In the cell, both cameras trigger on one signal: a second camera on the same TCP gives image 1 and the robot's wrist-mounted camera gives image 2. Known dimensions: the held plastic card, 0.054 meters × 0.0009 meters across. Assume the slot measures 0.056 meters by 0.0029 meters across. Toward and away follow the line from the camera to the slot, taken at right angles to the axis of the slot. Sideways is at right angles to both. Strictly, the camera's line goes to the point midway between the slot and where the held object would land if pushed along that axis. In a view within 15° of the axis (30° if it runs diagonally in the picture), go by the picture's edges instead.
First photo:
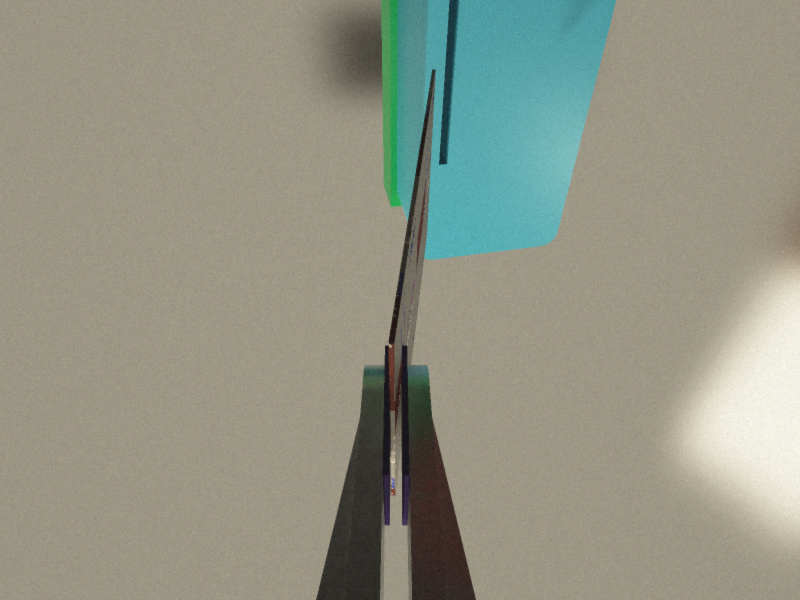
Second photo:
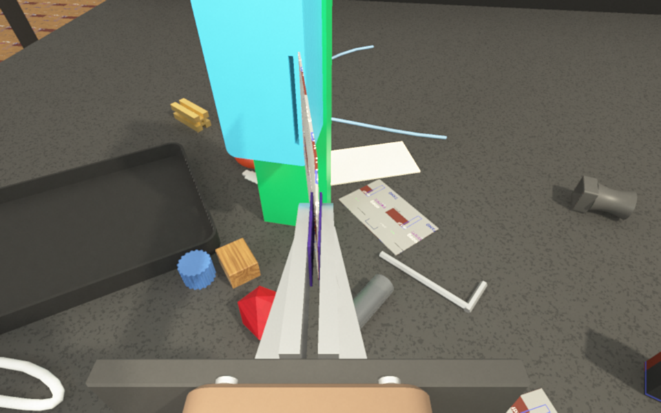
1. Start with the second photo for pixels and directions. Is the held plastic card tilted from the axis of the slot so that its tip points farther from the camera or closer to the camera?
farther
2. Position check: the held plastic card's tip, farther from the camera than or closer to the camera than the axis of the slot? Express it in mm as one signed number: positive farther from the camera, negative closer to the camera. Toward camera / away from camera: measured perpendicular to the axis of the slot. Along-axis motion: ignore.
-16
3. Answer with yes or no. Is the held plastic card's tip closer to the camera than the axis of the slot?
yes
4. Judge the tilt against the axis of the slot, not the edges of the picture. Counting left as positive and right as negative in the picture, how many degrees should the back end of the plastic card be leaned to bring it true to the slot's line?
14°
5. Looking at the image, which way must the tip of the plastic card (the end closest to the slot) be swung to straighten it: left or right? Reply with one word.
right
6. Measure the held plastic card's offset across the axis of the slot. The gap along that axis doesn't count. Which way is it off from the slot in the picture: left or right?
Right
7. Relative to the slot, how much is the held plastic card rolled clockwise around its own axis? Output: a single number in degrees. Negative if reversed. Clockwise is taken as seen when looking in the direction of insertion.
0
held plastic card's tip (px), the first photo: [429, 162]
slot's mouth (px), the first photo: [448, 81]
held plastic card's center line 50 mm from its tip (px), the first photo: [412, 289]
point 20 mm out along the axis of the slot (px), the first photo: [467, 110]
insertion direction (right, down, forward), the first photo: [-0.19, -0.67, 0.71]
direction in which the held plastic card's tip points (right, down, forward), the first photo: [0.12, -0.73, 0.67]
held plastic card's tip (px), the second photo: [301, 107]
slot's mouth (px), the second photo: [294, 104]
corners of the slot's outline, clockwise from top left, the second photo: [287, 55], [293, 56], [299, 145], [294, 144]
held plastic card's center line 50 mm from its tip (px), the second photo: [309, 165]
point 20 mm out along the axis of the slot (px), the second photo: [284, 123]
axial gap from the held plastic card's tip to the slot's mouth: 23 mm
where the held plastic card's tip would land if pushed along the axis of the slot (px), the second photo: [312, 85]
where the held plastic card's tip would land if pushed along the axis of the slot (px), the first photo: [411, 125]
